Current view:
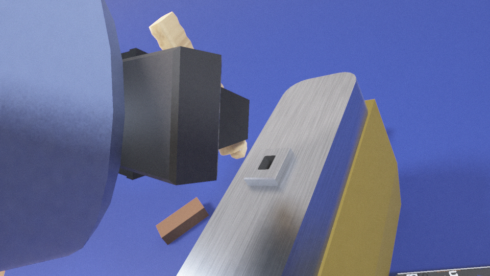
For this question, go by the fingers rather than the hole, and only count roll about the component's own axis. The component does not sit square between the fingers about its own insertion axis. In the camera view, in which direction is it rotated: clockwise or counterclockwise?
Counterclockwise
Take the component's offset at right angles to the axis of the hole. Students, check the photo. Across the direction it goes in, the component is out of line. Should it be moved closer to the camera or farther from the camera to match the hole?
Farther
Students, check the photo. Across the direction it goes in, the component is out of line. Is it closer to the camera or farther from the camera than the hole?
Closer
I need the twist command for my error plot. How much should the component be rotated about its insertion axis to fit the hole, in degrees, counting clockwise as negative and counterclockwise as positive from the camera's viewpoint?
-17°
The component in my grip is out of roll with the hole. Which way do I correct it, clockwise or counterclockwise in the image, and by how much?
Clockwise, by 17°.
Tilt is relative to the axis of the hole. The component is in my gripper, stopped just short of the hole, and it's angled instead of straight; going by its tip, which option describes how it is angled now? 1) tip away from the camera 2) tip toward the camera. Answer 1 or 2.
2
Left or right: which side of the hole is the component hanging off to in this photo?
left
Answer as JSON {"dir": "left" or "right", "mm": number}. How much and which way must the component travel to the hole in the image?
{"dir": "right", "mm": 5}
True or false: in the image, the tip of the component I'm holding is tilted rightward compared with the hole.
False
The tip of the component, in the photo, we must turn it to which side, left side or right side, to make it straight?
right
